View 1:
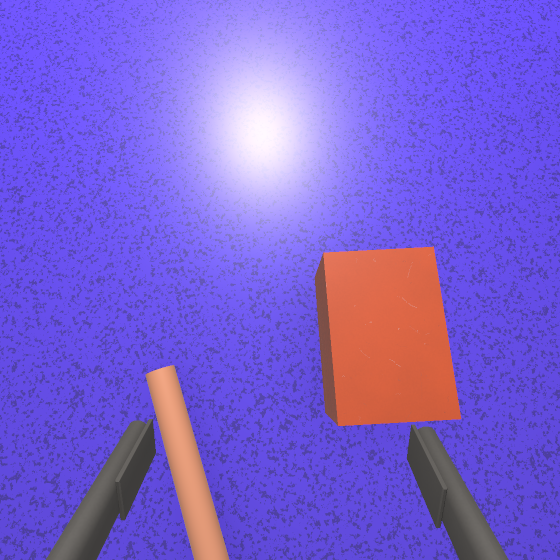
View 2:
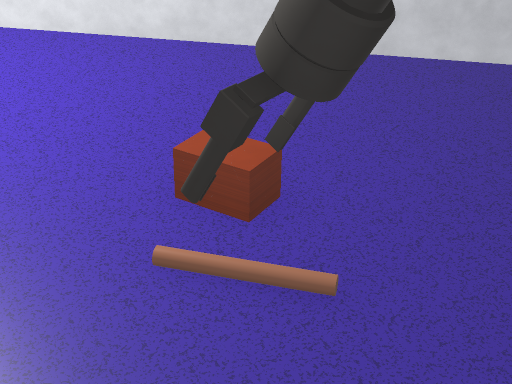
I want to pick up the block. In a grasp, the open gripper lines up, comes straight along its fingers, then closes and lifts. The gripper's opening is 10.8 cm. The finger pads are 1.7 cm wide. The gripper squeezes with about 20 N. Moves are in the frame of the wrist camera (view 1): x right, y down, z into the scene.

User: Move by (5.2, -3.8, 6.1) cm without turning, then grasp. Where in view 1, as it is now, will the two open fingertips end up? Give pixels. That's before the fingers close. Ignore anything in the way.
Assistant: (277, 327) and (460, 331)

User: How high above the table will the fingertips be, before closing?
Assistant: 1.8 cm

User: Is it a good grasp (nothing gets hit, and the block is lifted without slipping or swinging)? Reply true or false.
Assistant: true
